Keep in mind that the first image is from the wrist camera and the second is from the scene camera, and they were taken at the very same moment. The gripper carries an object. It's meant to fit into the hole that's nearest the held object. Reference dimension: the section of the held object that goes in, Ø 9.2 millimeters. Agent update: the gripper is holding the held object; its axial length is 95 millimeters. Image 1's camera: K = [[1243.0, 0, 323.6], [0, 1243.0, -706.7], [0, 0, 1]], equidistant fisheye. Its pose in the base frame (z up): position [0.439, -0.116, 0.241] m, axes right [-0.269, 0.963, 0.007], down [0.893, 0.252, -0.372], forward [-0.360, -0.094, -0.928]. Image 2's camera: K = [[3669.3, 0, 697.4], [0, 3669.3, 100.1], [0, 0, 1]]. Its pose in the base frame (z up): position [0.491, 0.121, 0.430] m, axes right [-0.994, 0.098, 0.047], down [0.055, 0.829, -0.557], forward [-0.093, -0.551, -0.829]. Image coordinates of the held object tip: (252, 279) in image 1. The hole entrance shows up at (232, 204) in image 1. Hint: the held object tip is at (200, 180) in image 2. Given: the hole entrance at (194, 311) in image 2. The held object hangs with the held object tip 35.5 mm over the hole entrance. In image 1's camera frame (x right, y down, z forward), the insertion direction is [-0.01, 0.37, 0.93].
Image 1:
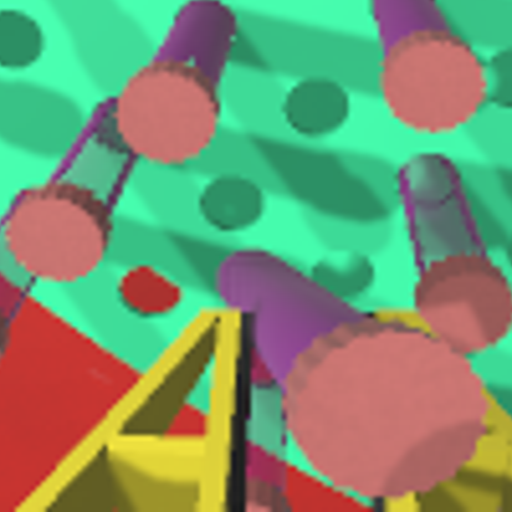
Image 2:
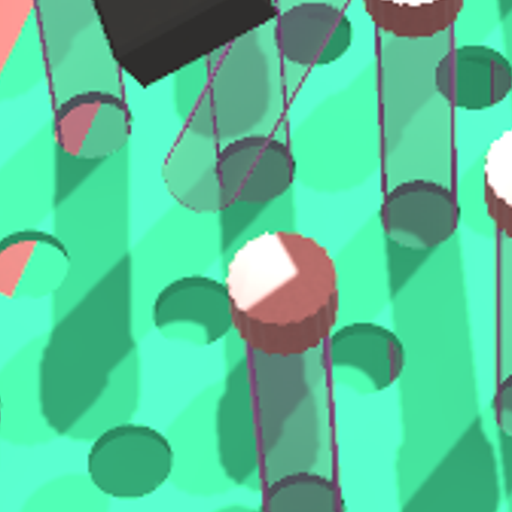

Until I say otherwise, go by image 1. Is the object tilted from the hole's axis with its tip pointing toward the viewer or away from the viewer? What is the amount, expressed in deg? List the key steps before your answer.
Tip at (252, 279)
50 mm back along its center line: (299, 327)
If it were straight, that would be at (226, 469)
The difference has a component of 136.8 px toward the viewer
At about 8.43 px/mm, that's 136.8 / 8.43 = 16.2 mm
Its rear end leans asin(16.2 / 50) = 19° that way, so its tip points away from the viewer
So: 19° away
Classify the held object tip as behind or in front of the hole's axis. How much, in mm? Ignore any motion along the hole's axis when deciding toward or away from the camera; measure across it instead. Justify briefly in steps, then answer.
Image 1: tip at (252, 279), hole at (232, 204)
Image 2: tip at (200, 180), hole at (194, 311)
Let g be the gap along the axis, d the offset away from image 1's camera, and s the offset to the right in image 1
s ≈ 4.4 mm
In image 1 it looks 10.1 mm out along the axis: 0.35 g + 0.94 d - 0.03 s = 10.1
In image 2 it looks 14.5 mm out along the axis: 0.51 g - 0.03 d - 0.86 s = 14.5
Solving: g = 35.7 mm, d = -2.4 mm
So: 2.4 mm in front
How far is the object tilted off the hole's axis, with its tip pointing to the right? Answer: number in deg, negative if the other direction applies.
-5
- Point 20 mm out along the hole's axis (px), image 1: (223, 248)
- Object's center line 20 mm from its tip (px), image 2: (250, 89)
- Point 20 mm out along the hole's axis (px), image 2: (183, 223)
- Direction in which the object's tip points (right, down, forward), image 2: [-0.38, 0.51, 0.77]
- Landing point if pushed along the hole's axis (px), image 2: (219, 338)
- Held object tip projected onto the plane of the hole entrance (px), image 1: (262, 195)
